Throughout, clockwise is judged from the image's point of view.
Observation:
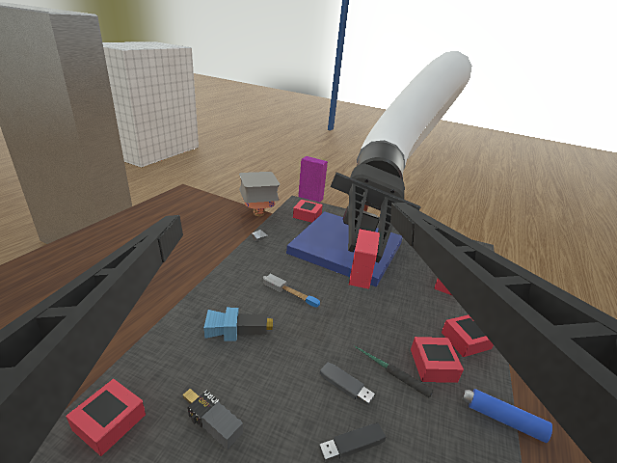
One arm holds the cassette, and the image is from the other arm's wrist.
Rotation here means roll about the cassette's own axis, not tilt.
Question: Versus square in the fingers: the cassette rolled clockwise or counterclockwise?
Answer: Counterclockwise
